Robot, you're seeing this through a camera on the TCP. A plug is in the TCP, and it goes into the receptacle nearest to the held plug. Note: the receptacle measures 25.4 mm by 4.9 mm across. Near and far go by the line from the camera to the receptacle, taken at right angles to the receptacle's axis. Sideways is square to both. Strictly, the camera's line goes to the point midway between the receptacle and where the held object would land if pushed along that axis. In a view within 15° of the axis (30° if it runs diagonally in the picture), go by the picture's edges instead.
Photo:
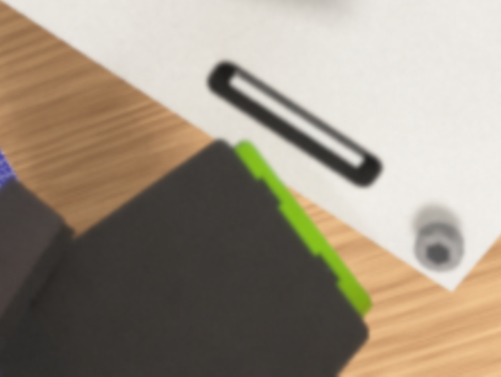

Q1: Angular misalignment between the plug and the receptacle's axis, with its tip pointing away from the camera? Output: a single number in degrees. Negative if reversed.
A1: 4
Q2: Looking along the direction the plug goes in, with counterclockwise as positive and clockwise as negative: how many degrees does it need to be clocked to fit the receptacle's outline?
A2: 8°
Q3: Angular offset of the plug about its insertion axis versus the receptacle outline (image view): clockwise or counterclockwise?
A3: clockwise
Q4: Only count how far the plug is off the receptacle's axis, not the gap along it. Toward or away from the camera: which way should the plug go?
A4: Toward the camera
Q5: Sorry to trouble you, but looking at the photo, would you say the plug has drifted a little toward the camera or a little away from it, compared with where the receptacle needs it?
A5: away
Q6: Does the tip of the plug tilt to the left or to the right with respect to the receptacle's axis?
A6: right
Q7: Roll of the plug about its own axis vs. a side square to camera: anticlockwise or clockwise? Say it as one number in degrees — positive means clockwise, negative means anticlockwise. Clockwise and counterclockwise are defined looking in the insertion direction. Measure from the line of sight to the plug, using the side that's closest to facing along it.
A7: 1
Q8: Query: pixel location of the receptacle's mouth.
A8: [295, 124]
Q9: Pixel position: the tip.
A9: [299, 228]
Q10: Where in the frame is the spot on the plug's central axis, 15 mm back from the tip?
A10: [228, 293]
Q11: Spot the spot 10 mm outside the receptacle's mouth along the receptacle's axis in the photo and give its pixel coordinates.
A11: [273, 173]
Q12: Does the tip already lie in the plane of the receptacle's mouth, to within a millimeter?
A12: no
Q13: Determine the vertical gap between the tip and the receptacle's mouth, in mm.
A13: 15
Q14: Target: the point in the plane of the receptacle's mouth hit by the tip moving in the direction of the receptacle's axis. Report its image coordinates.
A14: [329, 153]
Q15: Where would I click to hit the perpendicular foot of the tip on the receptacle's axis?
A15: [262, 197]
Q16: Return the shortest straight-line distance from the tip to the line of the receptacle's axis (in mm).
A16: 6
